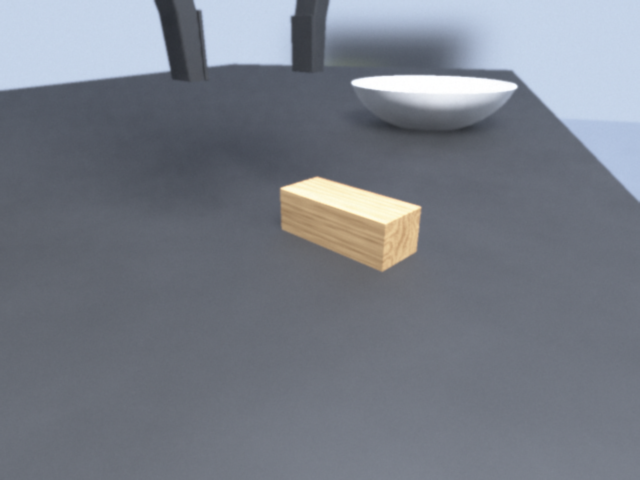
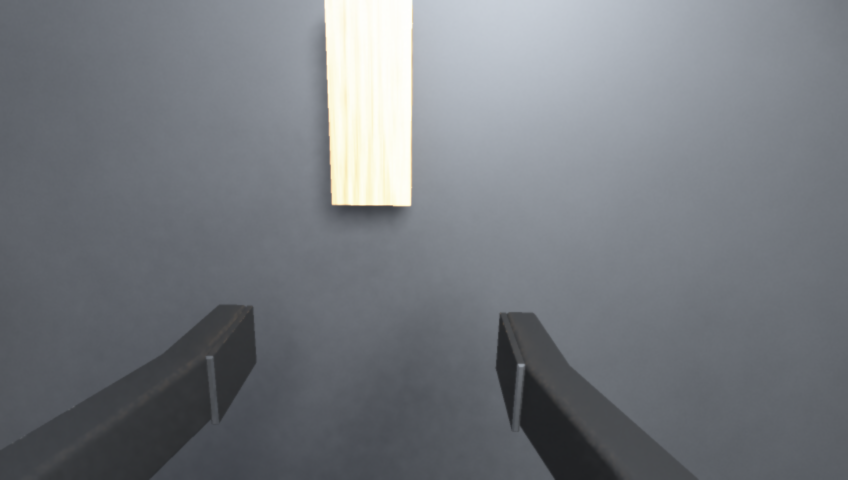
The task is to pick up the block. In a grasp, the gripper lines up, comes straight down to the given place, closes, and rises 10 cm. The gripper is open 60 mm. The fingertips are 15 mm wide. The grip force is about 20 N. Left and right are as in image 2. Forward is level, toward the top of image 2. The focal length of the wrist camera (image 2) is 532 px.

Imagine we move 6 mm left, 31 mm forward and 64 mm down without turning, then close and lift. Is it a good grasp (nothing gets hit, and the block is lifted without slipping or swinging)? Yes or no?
Yes

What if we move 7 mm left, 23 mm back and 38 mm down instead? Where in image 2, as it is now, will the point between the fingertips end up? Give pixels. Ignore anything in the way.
[365, 347]

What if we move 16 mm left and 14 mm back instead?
[315, 387]

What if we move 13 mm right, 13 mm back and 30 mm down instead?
[428, 332]

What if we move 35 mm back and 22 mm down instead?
[385, 410]

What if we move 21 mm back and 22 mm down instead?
[384, 366]

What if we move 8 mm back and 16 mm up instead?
[371, 403]
